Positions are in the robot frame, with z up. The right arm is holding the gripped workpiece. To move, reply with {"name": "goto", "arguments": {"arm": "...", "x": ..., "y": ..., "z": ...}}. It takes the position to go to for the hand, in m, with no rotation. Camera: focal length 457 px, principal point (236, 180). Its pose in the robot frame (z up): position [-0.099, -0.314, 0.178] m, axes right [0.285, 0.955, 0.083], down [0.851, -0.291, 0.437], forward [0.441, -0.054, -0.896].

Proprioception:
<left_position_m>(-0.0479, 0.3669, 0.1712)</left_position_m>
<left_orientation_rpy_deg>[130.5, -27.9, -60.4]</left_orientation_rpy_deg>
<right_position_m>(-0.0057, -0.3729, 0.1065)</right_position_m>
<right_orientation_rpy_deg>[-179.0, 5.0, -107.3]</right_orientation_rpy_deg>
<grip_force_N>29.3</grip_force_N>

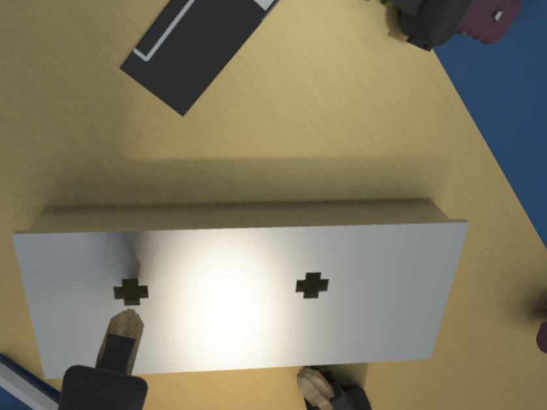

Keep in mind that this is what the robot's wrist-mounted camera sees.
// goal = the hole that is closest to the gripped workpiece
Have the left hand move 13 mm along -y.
{"name": "goto", "arguments": {"arm": "left", "x": -0.0479, "y": 0.3539, "z": 0.1712}}
